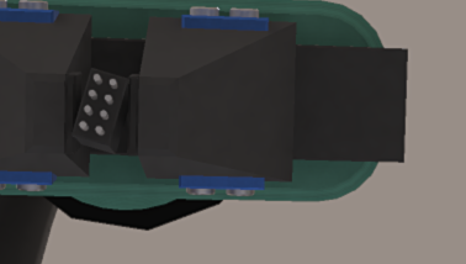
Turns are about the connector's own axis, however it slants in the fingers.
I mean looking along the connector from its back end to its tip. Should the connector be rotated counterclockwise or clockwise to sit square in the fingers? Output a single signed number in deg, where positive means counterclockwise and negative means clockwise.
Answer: -15

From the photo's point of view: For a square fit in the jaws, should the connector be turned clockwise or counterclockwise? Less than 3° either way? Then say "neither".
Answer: Counterclockwise
